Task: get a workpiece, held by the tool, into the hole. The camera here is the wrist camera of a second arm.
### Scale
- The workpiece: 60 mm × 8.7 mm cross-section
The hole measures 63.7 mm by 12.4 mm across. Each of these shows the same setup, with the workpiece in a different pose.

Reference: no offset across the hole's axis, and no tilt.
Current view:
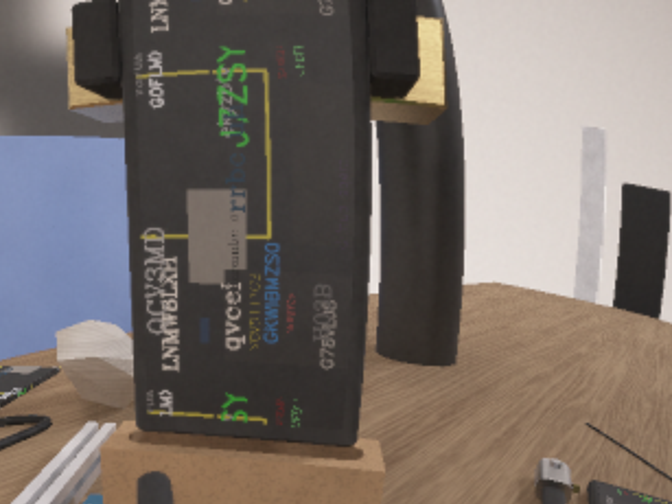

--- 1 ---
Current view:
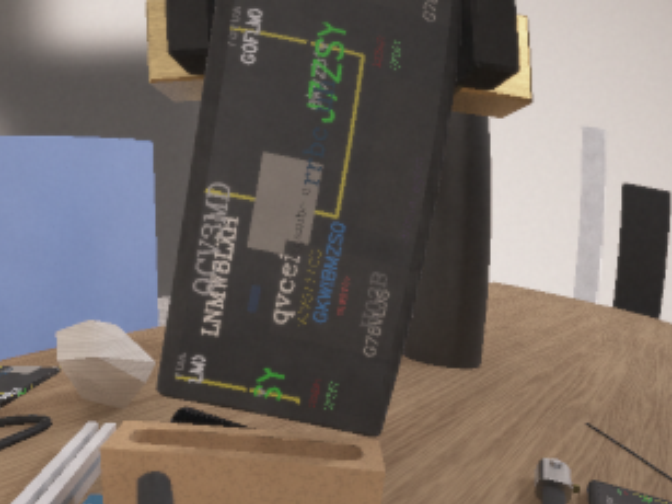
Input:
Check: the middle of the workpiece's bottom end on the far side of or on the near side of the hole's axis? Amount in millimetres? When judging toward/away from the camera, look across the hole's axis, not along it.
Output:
Near side, 3.5 mm

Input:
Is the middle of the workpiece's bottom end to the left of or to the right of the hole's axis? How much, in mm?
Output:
Right, 6.4 mm

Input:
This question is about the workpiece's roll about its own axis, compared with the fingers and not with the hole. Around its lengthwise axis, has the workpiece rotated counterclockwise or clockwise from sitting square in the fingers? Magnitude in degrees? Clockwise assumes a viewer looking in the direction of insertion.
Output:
Counterclockwise, 10°

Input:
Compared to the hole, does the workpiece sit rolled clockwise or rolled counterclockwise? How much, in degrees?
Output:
Counterclockwise, 9°
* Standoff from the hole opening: 9.8 mm

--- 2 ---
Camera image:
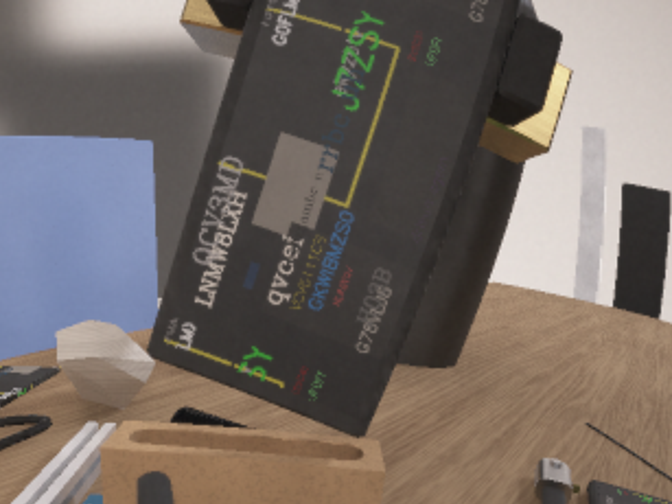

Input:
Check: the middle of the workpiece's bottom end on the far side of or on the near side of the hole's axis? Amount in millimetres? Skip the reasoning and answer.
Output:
Near side, 3.5 mm

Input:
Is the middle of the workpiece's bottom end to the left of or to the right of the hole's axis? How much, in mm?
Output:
Right, 2.4 mm

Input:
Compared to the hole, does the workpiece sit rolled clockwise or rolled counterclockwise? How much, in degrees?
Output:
Clockwise, 1°
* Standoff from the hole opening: 14.9 mm
